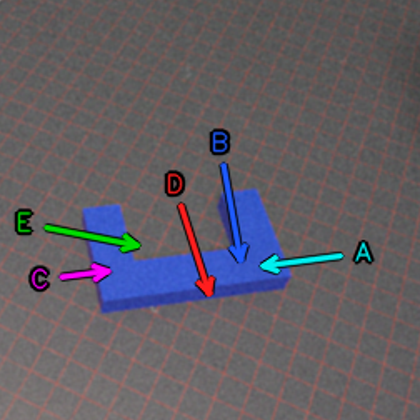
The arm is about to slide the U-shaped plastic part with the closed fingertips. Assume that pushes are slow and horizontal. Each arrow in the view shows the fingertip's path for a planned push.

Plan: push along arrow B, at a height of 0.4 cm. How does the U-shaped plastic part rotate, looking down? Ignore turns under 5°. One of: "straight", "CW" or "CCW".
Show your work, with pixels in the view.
The push goes from (223, 165) to (240, 259).
In the view, it goes mostly down.
The center of mass is at (185, 258).
The push's line passes right of the center of mass.
Pushing down, right of the center of mass, turns it clockwise.
Answer: CW
